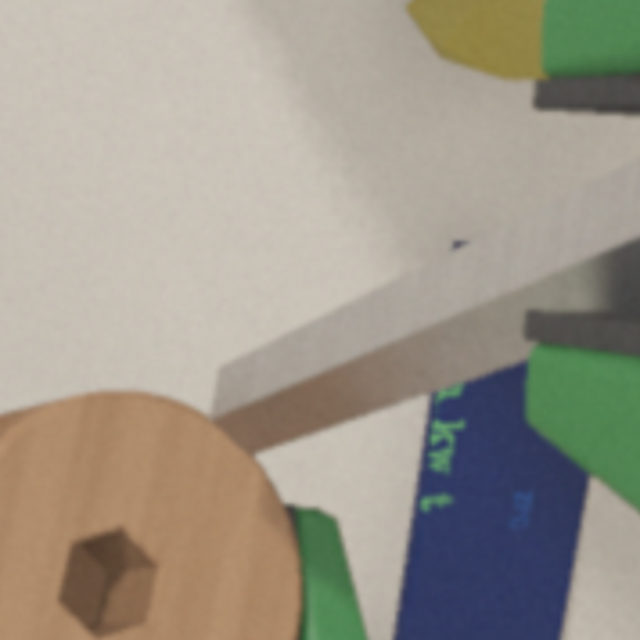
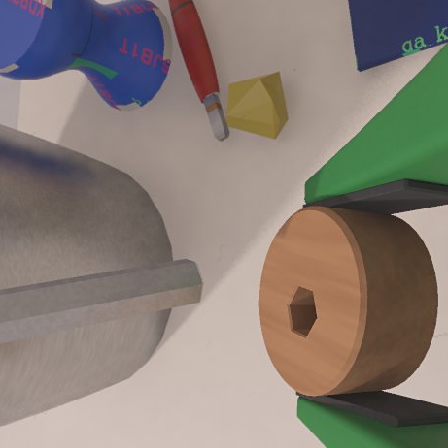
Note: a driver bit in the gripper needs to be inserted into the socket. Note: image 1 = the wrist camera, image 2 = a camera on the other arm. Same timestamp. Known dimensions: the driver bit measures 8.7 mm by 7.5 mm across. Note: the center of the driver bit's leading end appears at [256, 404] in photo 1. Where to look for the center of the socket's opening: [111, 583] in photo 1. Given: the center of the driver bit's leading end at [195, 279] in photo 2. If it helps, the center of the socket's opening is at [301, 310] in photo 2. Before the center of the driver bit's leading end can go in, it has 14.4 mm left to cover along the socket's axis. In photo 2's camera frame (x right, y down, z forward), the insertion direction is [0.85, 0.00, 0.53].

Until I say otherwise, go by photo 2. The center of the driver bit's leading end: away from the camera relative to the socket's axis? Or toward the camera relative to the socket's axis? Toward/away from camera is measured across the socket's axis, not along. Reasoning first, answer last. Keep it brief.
Photo 2: tip at [195, 279], socket at [301, 310]
Photo 1: tip at [256, 404], socket at [111, 583]
Let g be the gap along the axis, d the offset away from photo 2's camera, and s the offset downward in photo 2
s ≈ -5.2 mm
In photo 2 it looks 19.5 mm out along the axis: 0.84 g + 0.55 d + 0.02 s = 19.5
In photo 1 it looks -13.1 mm across the axis (down is positive): -0.99 d - 0.1 s = -13.1
Solving: g = 14.3 mm, d = 13.8 mm
Answer: away
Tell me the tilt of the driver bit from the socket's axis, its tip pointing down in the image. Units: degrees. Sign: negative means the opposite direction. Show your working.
Tip at [195, 279]
30 mm back along its center line: [22, 312]
If it were straight, that would be at [19, 274]
The difference has a component of 38.0 px down in the image
At about 6.29 px/mm, that's 38.0 / 6.29 = 6.0 mm
Its rear end leans asin(6.0 / 30) = 12° that way, so its tip points up in the image
Answer: -12
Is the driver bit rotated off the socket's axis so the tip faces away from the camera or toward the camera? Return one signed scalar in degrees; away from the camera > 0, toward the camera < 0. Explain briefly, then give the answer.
If it were straight, the driver bit would be seen about 67° from end-on
It's seen about 68° from end-on
Its rear end leans 68 - 67 = 1° away from the camera, so its tip points toward the camera
Answer: -1
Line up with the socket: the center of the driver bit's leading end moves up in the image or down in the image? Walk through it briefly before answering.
Tip at [195, 279], socket at [301, 310]
Gap along the axis ≈ 14.4 mm
Pushed straight in, it lands at [263, 282]
Its miss has a component of 27.9 px up in the image
Scale that way ≈ 5.34 px/mm
Offset = 27.9 / 5.34 = 5.2 mm
Answer: down
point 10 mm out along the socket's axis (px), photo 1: [167, 578]
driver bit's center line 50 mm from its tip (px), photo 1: [509, 298]
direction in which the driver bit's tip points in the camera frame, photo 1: [-0.40, 0.19, 0.90]
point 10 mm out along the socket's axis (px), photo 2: [251, 310]
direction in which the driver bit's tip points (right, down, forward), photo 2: [0.84, -0.20, 0.50]
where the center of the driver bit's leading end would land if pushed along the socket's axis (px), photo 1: [173, 421]
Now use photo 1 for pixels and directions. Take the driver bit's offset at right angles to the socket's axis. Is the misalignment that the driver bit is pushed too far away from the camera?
Yes
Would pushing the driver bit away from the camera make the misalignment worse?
Yes
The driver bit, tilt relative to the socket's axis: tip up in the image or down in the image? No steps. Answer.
down
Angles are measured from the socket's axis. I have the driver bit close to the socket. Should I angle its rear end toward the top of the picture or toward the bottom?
Bottom
